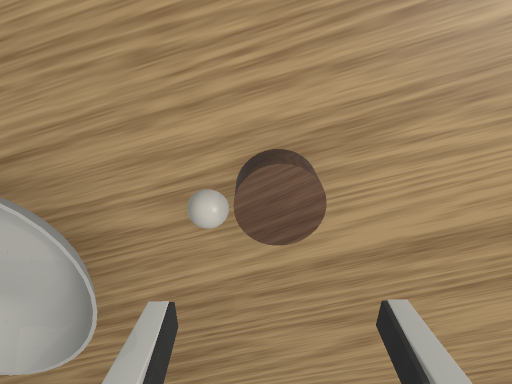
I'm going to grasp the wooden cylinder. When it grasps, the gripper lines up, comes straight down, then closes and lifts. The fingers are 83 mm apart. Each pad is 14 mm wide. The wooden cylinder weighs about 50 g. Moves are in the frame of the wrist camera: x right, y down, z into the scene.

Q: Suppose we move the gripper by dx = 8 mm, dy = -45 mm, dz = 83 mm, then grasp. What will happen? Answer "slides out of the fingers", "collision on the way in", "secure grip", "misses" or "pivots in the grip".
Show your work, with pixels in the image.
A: Open fingertips: (220, 200) and (341, 199)
Their height above the table: 18 mm
Way in: clear.
The fingers overlap it by 11 mm from their tips.
Width at the pads: 59 mm
Once gripped, the pads press on it head-on.
Weight: about 50 g
Center of mass: (278, 197), 0 mm horizontally from the middle of where it's gripped
The pads can hold that.
Answer: secure grip

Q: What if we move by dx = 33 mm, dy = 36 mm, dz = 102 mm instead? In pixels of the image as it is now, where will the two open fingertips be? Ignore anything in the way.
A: (257, 308) and (368, 307)

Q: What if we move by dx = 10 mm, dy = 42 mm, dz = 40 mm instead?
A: (215, 361) and (367, 360)

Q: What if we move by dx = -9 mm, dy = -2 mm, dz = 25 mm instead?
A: (172, 289) and (340, 288)
